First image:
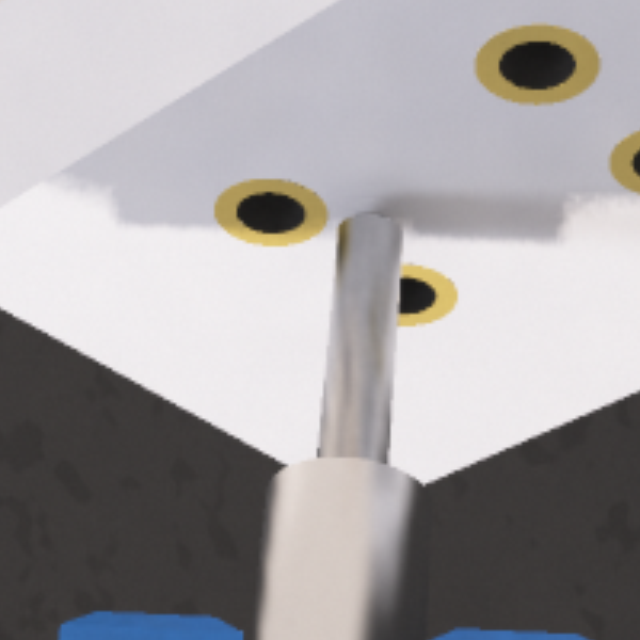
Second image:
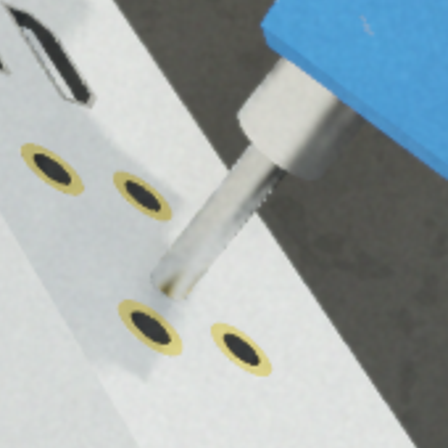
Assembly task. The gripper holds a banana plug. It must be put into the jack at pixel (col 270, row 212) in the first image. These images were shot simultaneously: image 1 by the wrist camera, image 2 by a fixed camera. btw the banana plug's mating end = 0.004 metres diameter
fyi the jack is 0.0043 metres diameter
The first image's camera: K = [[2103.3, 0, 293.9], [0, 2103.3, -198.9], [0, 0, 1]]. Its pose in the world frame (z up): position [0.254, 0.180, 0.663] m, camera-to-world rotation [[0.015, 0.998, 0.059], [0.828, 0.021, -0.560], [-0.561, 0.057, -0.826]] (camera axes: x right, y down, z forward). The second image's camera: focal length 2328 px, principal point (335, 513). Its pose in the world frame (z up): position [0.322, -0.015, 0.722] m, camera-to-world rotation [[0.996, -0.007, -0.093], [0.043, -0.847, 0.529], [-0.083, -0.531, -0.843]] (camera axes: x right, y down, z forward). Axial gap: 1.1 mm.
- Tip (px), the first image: (371, 225)
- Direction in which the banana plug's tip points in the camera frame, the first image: [0.09, -0.69, 0.72]
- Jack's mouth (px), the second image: (150, 328)
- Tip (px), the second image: (164, 289)
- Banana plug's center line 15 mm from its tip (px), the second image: (261, 168)
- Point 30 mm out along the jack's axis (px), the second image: (356, 69)
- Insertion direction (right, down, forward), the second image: [-0.60, 0.68, 0.42]
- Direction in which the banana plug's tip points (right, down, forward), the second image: [-0.60, 0.66, 0.46]
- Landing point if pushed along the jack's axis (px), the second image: (157, 298)
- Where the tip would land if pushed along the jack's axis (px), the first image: (371, 209)
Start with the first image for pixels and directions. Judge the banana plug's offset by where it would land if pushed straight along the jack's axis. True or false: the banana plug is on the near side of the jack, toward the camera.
True
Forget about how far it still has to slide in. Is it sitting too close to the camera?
Yes
